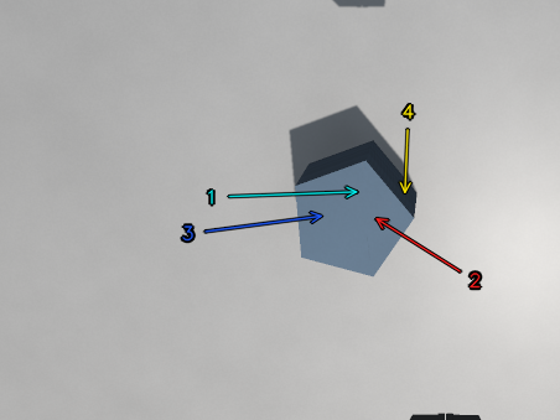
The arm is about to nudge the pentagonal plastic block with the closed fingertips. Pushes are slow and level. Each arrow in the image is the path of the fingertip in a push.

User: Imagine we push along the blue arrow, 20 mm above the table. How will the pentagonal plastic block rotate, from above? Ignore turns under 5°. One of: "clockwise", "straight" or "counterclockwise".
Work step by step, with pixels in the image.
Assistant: The push goes from [205, 231] to [321, 216].
In the image, it goes mostly right.
The center of mass is at [354, 207]. Projected to the push's height, it's at [352, 212].
The push's line passes through the center of mass.
Pushing right, through the center of mass, slides it with almost no turn.
Answer: straight
